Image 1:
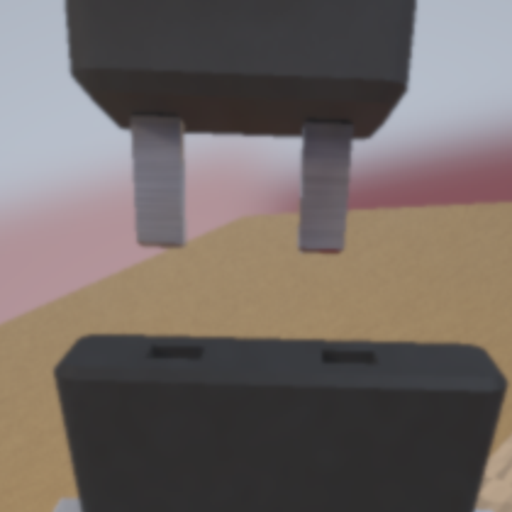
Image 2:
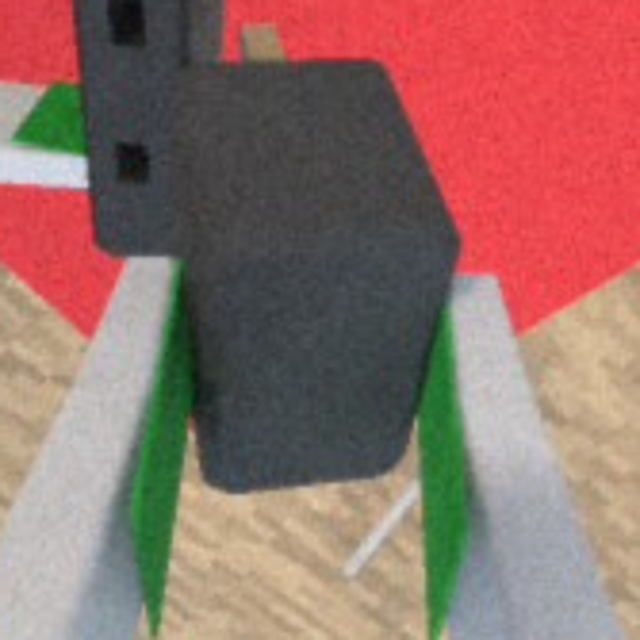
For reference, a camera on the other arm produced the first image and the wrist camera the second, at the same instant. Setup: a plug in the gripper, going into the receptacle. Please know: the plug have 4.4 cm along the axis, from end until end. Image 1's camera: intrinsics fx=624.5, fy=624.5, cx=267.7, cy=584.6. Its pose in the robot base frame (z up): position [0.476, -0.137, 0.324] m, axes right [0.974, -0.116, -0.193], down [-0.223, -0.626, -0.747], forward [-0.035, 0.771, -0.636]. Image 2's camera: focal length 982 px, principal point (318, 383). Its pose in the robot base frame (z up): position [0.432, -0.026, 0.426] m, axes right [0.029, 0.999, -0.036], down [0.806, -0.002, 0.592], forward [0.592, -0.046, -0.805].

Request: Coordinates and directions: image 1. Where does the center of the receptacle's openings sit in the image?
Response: (262, 354)
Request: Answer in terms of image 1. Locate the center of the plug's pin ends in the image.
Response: (241, 250)
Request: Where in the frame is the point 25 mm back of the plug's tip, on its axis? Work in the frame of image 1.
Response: (244, 18)
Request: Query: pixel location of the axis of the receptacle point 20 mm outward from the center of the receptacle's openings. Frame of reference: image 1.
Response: (264, 165)
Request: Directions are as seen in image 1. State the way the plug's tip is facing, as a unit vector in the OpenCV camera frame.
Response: [-0.03, 0.90, 0.43]
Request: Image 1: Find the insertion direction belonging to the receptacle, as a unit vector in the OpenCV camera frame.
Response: [-0.02, 0.78, 0.63]
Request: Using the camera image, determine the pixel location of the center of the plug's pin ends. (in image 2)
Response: (251, 123)
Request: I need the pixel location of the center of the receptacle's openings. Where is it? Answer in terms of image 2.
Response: (129, 97)
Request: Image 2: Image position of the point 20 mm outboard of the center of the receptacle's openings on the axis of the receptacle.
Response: (104, 188)
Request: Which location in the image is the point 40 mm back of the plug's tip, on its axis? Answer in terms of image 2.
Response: (313, 353)
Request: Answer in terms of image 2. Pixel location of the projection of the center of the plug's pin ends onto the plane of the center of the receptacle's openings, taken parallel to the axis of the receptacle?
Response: (256, 87)
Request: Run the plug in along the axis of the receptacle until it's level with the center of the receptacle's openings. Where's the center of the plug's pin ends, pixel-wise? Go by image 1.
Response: (241, 314)
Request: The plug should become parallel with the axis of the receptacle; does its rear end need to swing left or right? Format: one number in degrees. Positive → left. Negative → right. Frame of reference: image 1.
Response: +1.2
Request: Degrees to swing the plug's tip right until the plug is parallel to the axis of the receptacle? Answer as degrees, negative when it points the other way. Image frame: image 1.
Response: +1.2
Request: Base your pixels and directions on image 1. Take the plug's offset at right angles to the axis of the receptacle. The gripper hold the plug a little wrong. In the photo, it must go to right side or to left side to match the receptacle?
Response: Right side
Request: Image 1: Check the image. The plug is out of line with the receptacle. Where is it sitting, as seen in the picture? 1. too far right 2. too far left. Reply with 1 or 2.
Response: 2
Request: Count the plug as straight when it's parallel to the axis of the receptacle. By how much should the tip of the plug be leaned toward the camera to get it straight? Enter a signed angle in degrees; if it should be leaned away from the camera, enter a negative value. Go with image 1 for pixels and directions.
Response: -13.4°
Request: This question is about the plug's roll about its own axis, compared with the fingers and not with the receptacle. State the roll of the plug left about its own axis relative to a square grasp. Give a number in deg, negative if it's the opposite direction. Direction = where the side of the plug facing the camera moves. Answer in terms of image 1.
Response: +3.0
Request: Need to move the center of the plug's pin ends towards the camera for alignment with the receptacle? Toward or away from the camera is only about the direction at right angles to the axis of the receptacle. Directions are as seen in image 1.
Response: Yes
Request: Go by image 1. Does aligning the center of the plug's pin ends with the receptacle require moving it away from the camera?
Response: No
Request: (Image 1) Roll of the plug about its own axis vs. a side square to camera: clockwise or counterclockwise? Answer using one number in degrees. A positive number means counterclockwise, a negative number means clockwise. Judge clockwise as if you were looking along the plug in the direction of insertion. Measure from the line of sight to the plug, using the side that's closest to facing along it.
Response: -2.5
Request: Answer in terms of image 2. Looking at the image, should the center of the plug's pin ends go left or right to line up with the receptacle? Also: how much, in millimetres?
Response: Left, 16.2 mm
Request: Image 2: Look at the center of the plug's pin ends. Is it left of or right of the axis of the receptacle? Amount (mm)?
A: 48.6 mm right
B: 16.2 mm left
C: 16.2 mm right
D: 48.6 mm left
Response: C
